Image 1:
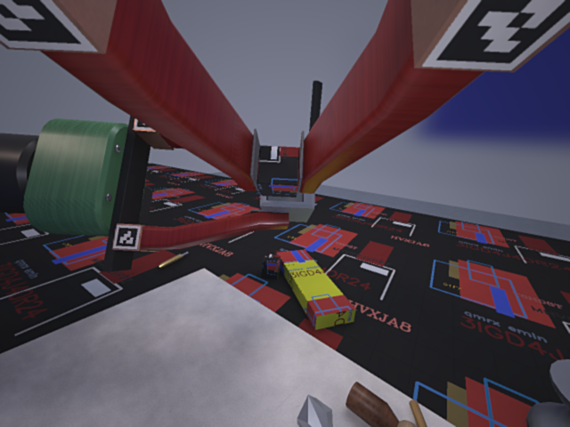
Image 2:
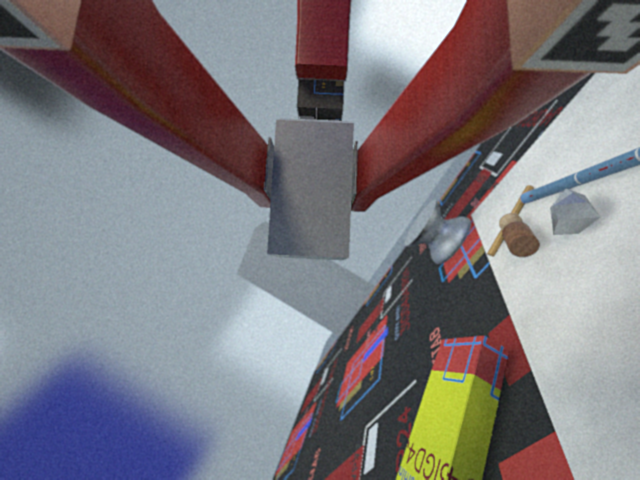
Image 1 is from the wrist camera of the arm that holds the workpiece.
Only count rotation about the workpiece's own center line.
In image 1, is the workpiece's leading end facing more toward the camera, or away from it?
away
